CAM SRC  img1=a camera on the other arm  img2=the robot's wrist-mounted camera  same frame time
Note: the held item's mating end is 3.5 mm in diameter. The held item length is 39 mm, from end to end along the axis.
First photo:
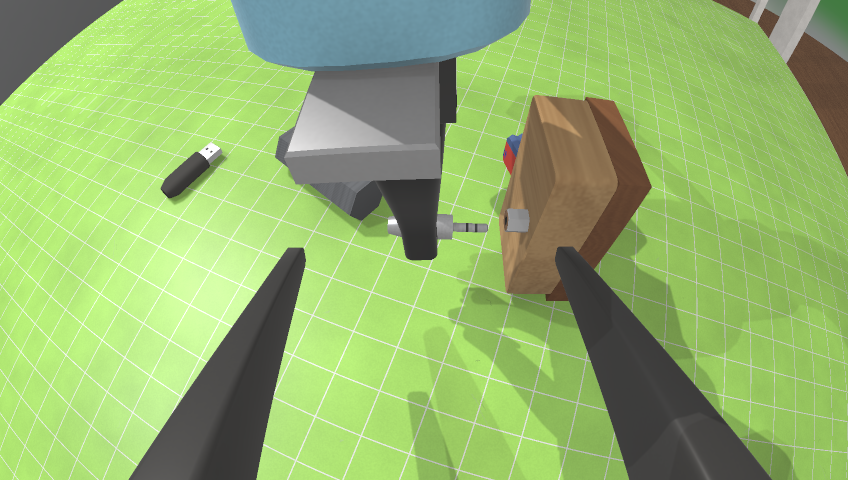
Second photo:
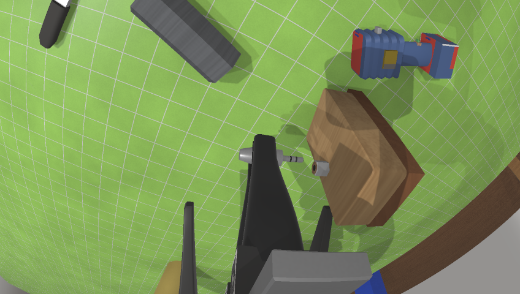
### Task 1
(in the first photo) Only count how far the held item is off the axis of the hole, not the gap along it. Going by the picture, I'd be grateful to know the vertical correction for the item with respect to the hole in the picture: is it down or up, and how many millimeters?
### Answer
Up, 3.3 mm

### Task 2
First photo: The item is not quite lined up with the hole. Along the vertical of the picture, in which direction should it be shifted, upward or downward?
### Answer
Upward

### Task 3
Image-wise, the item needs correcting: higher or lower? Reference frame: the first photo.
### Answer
Higher

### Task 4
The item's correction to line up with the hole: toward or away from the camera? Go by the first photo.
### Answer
Toward
